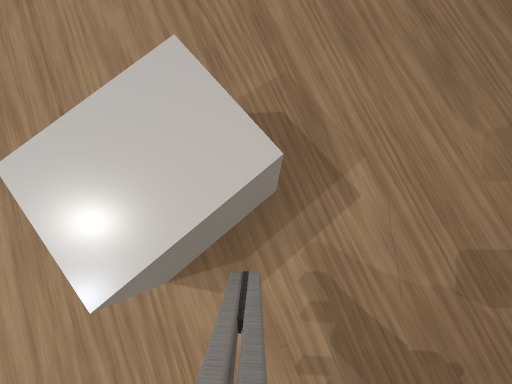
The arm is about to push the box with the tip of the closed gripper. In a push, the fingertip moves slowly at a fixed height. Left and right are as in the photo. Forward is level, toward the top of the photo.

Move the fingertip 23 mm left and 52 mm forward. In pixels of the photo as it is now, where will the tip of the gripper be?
(207, 184)

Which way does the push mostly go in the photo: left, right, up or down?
up

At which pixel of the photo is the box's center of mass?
(169, 181)

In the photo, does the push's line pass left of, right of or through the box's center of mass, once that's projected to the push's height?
Right of it

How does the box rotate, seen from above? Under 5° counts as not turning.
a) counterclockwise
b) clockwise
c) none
a
